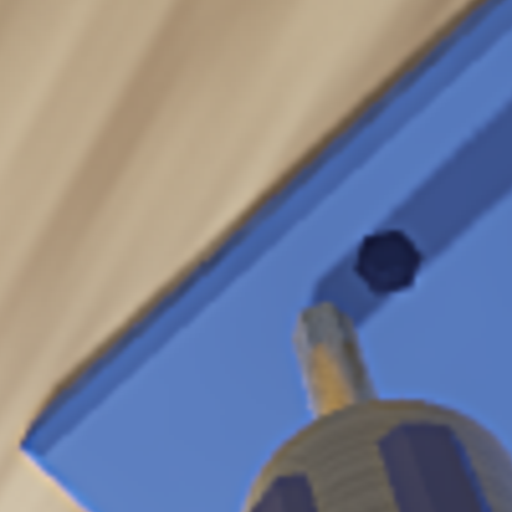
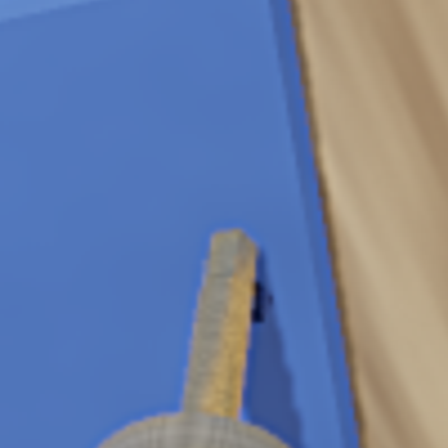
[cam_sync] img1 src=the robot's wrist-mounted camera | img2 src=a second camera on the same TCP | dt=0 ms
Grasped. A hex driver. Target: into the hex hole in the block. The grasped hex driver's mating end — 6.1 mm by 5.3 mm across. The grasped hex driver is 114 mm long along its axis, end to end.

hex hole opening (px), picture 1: (388, 262)
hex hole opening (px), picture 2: (245, 303)
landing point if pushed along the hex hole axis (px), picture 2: (231, 239)
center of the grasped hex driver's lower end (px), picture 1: (321, 328)
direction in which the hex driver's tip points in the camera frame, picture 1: [-0.13, -0.55, 0.82]
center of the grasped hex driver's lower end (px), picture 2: (232, 247)
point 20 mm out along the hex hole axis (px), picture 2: (253, 396)
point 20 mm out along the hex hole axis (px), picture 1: (386, 335)
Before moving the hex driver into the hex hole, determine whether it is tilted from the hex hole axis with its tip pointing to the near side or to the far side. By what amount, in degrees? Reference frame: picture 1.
near side, 2°
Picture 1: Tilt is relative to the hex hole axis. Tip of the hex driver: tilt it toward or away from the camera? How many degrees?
Away, 2°
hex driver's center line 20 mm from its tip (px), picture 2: (217, 356)
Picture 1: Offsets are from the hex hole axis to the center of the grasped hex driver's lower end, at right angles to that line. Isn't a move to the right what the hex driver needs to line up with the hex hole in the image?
Yes
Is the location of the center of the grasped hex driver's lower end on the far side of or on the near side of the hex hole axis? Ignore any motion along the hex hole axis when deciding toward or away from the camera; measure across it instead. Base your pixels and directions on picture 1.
far side
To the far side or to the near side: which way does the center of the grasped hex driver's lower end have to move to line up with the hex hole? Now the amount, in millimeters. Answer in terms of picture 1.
near side, 6 mm
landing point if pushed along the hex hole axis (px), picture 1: (322, 322)
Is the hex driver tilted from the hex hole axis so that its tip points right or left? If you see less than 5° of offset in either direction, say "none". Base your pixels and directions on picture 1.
left
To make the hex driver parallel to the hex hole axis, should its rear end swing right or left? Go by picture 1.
left
